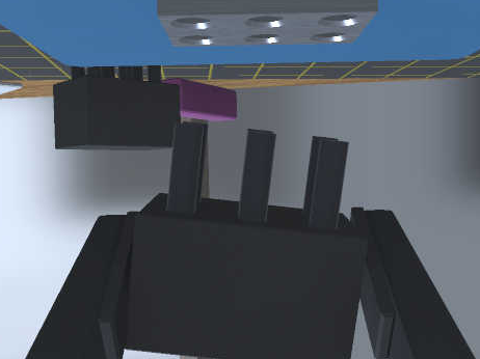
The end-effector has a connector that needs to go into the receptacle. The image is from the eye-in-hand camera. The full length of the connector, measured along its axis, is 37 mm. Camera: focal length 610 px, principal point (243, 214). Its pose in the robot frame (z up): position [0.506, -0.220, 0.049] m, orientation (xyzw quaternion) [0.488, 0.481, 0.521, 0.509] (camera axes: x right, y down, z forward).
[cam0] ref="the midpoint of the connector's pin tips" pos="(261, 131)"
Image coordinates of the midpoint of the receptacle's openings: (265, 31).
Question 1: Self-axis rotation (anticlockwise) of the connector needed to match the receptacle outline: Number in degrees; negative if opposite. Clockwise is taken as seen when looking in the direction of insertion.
0

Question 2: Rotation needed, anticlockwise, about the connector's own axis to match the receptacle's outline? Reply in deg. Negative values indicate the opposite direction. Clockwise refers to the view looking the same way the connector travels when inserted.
0

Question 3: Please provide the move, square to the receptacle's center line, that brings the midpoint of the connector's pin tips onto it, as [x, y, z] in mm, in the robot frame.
[0.3, 1.0, 0.0]

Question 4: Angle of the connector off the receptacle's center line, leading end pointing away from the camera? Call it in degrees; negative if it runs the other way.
-6

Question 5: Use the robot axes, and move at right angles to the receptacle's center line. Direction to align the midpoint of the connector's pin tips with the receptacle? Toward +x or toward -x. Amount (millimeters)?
0 mm

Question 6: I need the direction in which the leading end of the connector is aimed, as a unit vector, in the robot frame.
[-0.11, 0.13, -0.99]

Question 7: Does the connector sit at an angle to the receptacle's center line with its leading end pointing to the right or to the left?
Right

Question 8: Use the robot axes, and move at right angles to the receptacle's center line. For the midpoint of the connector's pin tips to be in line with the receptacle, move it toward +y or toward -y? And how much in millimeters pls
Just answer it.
+y, 1 mm

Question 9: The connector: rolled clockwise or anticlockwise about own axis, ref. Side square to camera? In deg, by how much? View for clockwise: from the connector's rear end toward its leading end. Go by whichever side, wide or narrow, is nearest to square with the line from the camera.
Clockwise, 1°
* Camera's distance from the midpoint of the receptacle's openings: 11.0 cm
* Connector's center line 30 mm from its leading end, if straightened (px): (264, 301)
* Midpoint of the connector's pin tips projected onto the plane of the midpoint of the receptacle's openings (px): (259, 30)
